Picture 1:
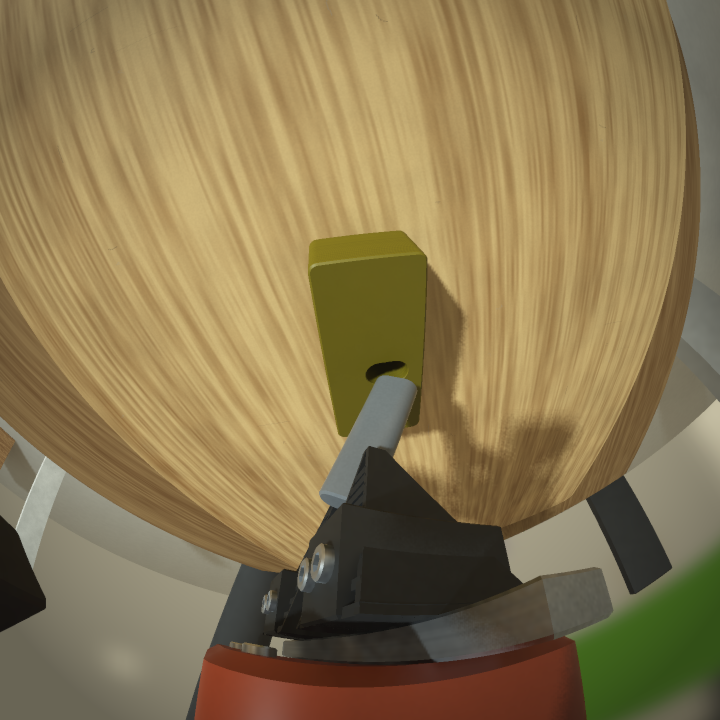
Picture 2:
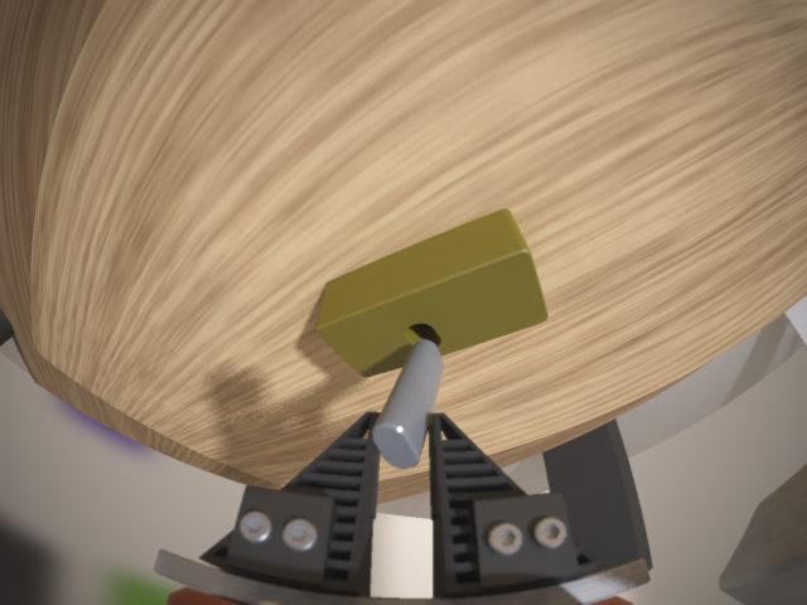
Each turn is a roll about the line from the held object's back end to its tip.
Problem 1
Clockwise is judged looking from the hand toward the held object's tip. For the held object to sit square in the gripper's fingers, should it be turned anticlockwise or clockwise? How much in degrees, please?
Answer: Clockwise, 26°
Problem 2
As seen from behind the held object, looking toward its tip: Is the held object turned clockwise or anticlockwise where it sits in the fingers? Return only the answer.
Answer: Anticlockwise
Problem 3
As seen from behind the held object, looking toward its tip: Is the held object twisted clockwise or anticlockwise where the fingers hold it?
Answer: Anticlockwise
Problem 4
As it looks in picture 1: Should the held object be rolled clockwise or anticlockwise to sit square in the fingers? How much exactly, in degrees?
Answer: Clockwise, 26°
